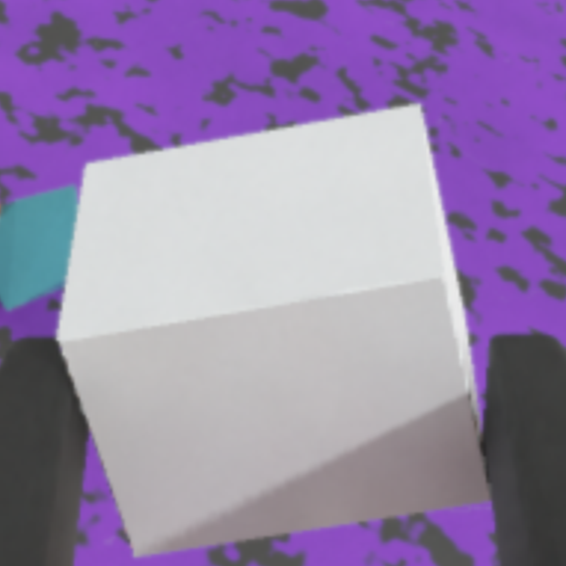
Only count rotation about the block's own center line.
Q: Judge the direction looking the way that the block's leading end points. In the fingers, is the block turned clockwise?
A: No
